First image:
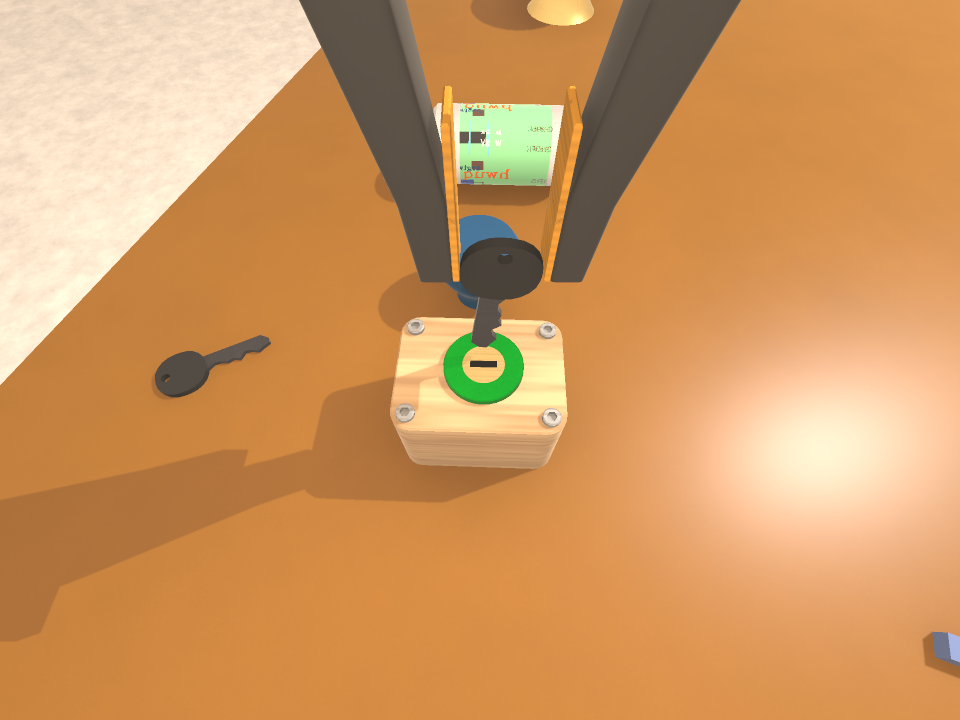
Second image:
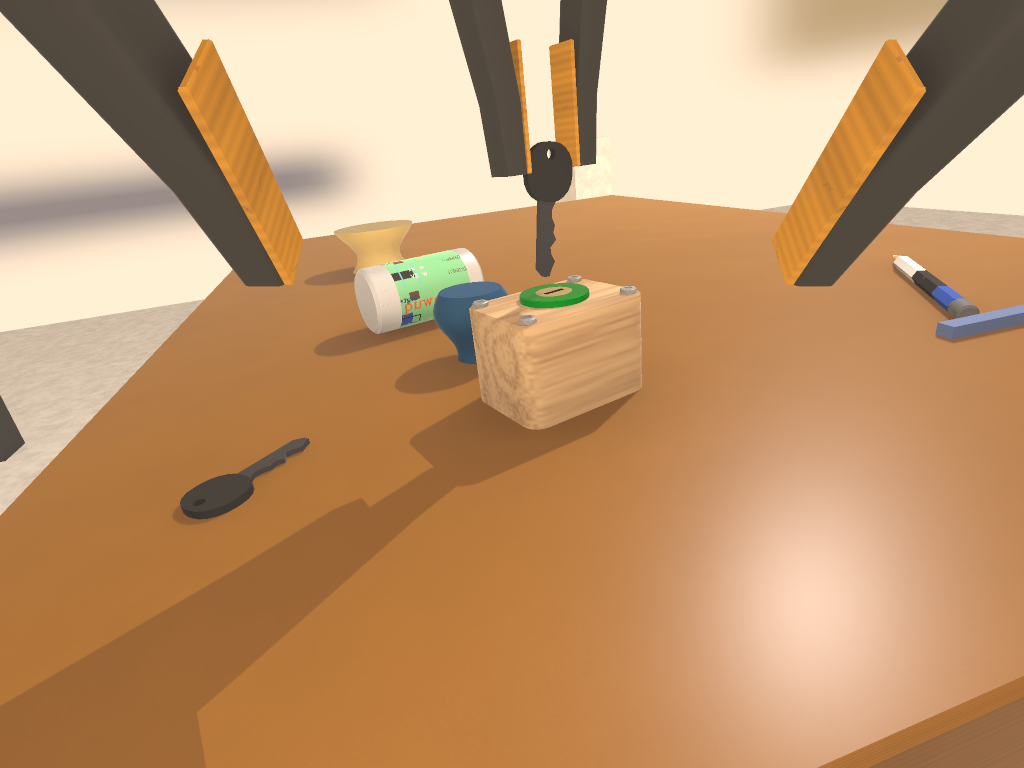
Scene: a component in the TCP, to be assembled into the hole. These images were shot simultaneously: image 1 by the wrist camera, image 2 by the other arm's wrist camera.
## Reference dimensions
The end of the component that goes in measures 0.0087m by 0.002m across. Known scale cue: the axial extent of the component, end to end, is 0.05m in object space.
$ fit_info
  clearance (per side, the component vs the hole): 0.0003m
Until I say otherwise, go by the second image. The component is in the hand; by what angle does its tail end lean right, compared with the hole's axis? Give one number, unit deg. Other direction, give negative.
6
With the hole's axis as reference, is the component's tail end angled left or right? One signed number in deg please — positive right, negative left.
6
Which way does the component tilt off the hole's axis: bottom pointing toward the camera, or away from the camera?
toward
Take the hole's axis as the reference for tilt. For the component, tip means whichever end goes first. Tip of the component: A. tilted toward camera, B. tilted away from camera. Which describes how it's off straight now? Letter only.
A
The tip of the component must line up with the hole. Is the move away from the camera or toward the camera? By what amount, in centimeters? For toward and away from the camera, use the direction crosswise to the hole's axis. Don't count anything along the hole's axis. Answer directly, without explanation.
toward, 0.33 cm
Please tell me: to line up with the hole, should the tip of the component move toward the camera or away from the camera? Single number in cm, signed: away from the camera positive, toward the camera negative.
-0.33
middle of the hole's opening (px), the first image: (483,364)
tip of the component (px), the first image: (482,344)
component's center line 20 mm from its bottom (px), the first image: (490,312)
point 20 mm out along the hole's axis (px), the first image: (484,332)
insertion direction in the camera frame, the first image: [0.00, 0.49, 0.87]
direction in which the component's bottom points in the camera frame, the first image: [-0.11, 0.46, 0.88]
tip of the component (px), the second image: (545,276)
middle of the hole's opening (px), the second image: (553,291)
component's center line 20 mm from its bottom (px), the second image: (546,225)
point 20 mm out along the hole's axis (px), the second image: (549,241)
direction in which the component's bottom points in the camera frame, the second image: [-0.01, 0.93, 0.36]
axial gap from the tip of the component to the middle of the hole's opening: 0.57 cm
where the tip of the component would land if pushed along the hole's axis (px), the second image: (546,290)
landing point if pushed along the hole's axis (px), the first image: (482,353)
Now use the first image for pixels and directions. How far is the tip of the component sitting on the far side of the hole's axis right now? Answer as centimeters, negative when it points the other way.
0.44
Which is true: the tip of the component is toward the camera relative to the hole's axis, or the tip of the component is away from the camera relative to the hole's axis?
away
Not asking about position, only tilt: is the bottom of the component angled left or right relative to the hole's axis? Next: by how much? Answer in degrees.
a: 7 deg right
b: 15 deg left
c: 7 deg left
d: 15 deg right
c
